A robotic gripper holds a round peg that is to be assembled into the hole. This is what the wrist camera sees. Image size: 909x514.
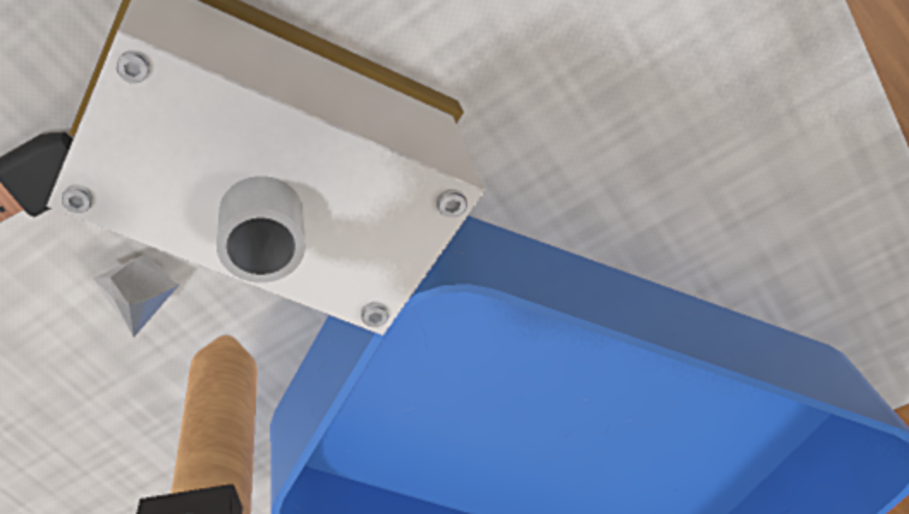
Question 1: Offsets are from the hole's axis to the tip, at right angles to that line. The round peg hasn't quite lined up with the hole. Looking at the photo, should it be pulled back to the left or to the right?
It should be pulled back to the right.
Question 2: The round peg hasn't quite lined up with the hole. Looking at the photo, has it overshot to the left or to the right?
It has overshot to the left.
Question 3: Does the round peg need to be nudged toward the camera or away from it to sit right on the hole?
Toward it
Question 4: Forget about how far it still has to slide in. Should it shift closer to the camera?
Yes
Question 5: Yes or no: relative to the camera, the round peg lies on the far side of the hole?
Yes
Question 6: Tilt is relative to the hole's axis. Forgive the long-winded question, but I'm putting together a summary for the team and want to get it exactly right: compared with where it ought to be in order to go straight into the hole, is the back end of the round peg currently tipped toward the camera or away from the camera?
Toward
